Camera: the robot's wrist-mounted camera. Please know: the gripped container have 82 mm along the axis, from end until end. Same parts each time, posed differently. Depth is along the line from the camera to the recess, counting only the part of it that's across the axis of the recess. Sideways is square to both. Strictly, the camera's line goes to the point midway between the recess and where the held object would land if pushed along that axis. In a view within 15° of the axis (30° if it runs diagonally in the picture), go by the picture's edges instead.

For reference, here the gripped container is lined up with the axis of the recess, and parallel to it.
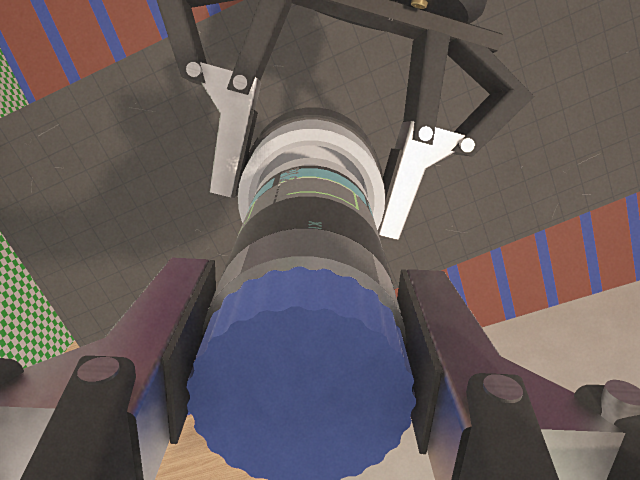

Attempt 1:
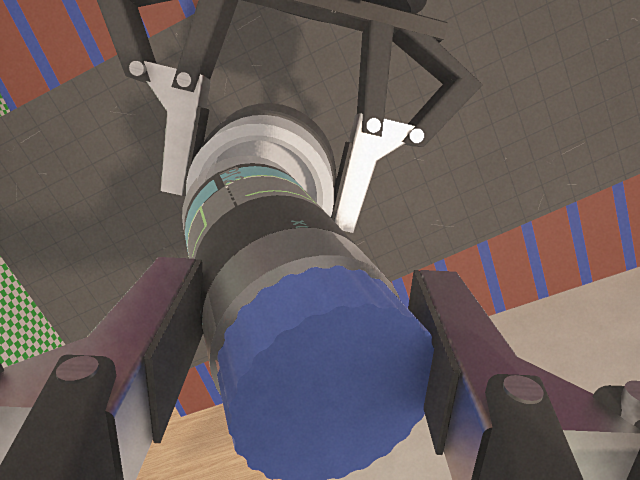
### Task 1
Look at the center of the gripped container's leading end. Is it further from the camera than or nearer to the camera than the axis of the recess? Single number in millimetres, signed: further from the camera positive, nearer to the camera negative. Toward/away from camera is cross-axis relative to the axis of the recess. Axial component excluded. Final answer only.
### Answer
1.4
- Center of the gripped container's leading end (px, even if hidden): (243, 212)
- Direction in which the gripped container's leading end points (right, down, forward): [-0.32, -0.40, 0.86]
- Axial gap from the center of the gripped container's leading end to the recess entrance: 13.0 mm

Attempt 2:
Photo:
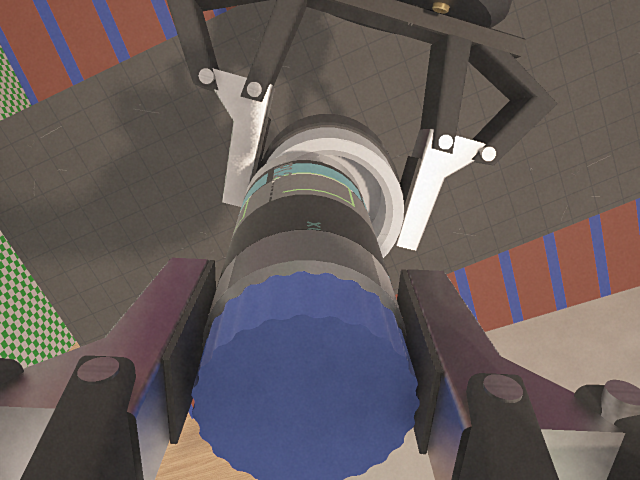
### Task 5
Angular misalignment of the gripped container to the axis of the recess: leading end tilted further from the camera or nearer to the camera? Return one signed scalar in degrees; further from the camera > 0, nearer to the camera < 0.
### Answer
-2
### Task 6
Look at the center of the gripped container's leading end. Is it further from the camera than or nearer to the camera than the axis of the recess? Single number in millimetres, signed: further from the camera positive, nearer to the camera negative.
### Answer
-3.4
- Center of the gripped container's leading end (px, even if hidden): (303, 207)
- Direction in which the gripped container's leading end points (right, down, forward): [-0.04, -0.43, 0.90]
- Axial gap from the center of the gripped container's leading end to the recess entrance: 3.8 mm

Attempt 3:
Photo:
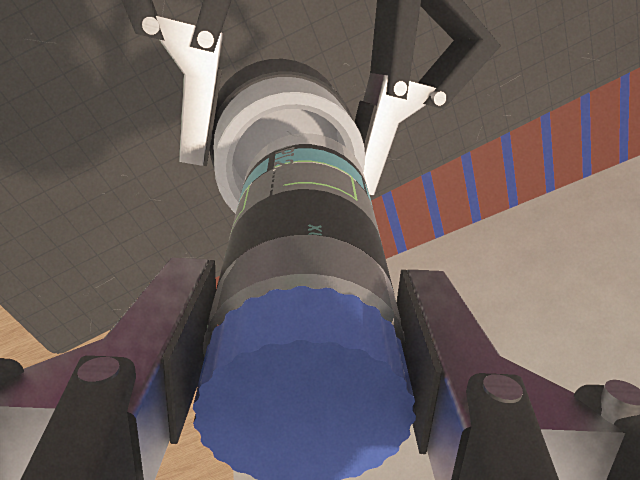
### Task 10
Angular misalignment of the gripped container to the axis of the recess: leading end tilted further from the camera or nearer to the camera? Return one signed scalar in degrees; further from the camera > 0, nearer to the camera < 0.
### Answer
4
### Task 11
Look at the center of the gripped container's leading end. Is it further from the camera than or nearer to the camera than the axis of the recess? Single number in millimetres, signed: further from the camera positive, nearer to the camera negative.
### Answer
2.2
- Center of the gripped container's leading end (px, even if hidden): (305, 188)
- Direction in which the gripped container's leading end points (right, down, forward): [-0.02, -0.53, 0.85]
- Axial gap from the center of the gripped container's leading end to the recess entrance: 11.4 mm

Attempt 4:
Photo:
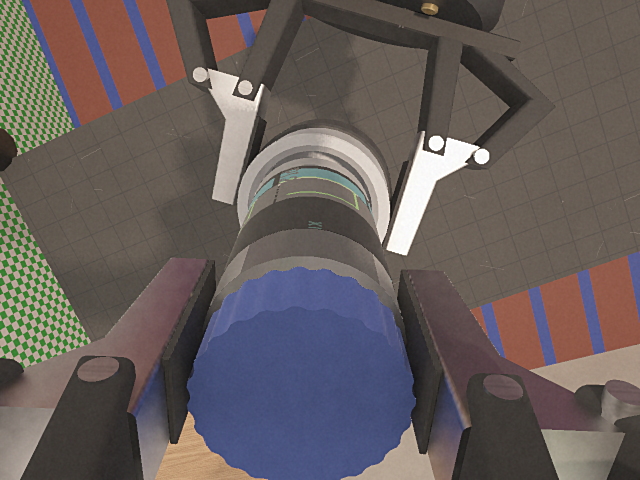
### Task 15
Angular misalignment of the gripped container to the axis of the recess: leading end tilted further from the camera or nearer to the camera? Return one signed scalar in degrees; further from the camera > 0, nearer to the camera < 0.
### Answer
-2
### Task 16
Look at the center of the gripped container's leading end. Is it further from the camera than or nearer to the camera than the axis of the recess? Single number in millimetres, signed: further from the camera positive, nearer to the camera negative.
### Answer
0.1
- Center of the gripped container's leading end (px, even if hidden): (310, 214)
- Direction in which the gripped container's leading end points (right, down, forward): [0.00, -0.40, 0.92]
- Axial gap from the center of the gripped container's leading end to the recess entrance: 2.7 mm
